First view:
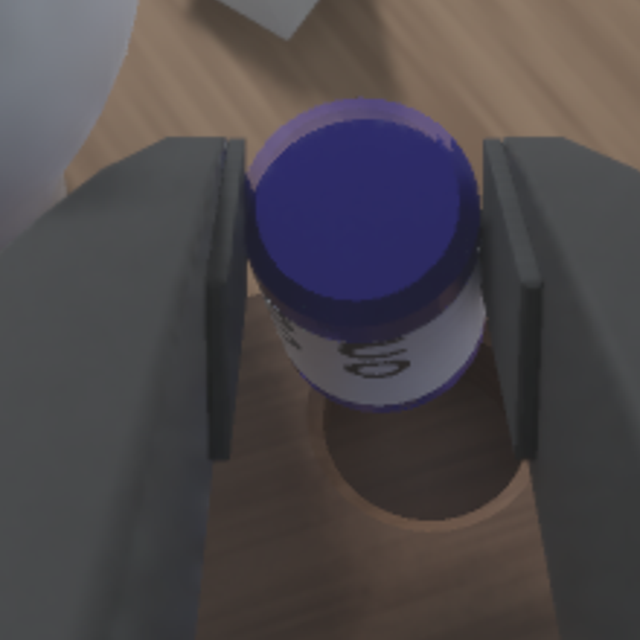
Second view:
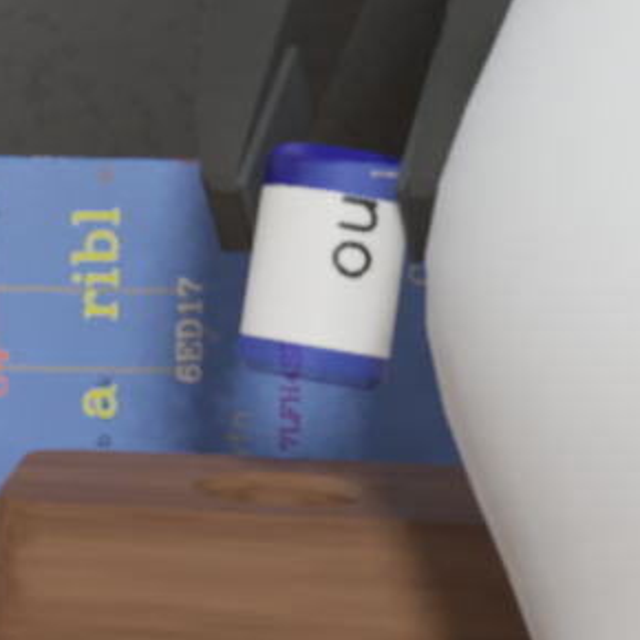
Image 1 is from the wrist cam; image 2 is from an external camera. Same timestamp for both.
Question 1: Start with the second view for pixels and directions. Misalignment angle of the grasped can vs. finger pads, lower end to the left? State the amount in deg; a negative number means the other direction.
6
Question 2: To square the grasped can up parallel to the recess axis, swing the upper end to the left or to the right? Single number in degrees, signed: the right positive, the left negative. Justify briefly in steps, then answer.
Lower end at (309,379)
30 mm back along its center line: (335,198)
If it were straight, that would be at (311,196)
The difference has a component of 24.7 px to the right
At about 6.17 px/mm, that's 24.7 / 6.17 = 4.0 mm
Its upper end leans asin(4.0 / 30) = 8° that way, so its lower end points to the left
=> -8
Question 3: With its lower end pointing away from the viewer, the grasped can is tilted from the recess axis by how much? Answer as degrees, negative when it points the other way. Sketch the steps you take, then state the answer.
If it were straight, the grasped can would be seen about 83° from end-on
It's seen about 89° from end-on
Its upper end leans 89 - 83 = 6° away from the viewer, so its lower end points toward the viewer
=> -6
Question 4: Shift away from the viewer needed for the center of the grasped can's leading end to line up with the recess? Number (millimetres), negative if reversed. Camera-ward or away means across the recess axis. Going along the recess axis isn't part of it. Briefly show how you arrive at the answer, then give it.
The second view: lower end at (309,379), recess at (281,488)
The first view: lower end at (383,315), recess at (427,413)
Let g be the gap along the axis, d the offset away from the second view's camera, and s the offset to the right in the second view
s ≈ 4.4 mm
In the second view it looks 17.7 mm out along the axis: 0.98 g + 0.18 d = 17.7
In the first view it looks 10.4 mm out along the axis: 0.38 g - 0.84 d - 0.39 s = 10.4
Solving: g = 19.1 mm, d = -5.8 mm
=> 5.8
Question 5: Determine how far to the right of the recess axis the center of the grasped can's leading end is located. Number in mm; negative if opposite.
4.4
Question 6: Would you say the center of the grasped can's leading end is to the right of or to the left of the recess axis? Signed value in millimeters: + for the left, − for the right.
-4.4
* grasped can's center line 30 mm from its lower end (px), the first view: (362,227)
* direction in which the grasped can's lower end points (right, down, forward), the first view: [0.10, 0.43, 0.90]
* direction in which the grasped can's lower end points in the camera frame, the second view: [-0.17, 0.98, -0.11]
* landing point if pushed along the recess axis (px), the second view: (308,496)
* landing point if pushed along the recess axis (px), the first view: (379,380)
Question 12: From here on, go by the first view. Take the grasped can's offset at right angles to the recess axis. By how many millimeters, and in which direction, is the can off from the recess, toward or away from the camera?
3.7 mm away from the camera
